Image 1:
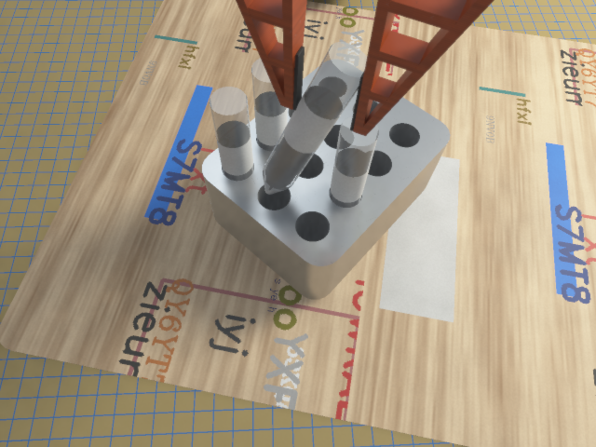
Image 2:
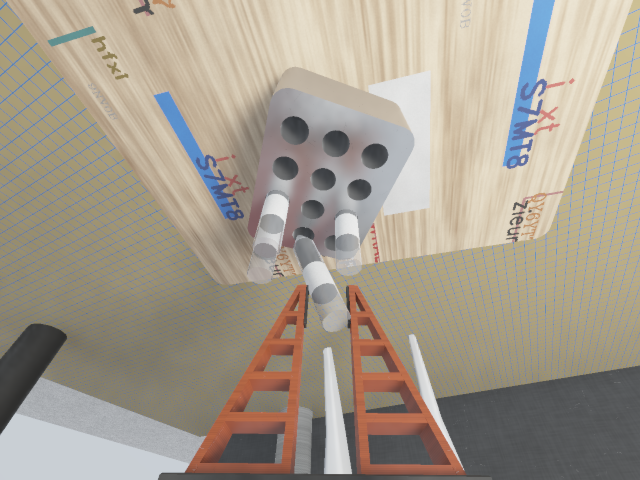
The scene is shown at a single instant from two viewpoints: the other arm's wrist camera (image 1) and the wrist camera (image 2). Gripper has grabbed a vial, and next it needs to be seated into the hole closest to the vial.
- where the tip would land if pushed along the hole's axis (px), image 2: (299, 235)
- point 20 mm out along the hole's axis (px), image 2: (301, 256)
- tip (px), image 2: (299, 237)
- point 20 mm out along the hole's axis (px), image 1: (273, 169)
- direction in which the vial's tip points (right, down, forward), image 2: [-0.30, -0.54, 0.79]
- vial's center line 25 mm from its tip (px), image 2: (308, 257)
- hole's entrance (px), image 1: (274, 195)
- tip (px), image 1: (268, 191)

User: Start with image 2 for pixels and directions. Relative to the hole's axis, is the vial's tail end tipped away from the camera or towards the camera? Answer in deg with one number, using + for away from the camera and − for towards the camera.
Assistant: -11
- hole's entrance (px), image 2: (303, 235)
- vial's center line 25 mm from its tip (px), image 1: (288, 158)

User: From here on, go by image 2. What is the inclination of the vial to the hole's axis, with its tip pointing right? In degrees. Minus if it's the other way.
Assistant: -16

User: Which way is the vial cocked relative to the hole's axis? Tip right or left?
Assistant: left
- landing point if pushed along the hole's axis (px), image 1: (269, 193)
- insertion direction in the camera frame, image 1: [-0.03, 0.47, 0.88]
